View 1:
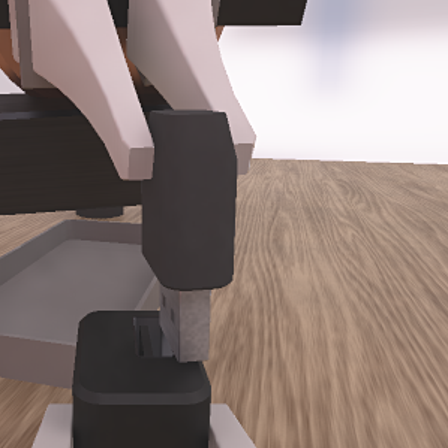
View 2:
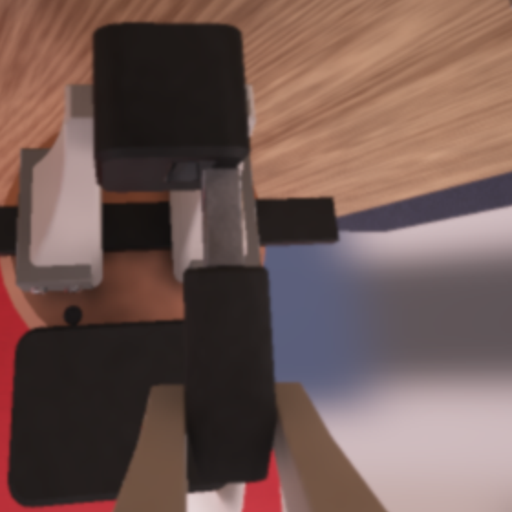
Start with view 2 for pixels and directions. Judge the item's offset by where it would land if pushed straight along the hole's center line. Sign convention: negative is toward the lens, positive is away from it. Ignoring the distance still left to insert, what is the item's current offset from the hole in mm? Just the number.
3
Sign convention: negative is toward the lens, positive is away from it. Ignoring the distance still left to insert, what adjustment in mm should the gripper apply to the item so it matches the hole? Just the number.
-3
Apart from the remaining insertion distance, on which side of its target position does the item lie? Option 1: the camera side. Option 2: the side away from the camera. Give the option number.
2
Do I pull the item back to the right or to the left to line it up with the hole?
left
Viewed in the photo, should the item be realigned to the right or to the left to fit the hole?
Left
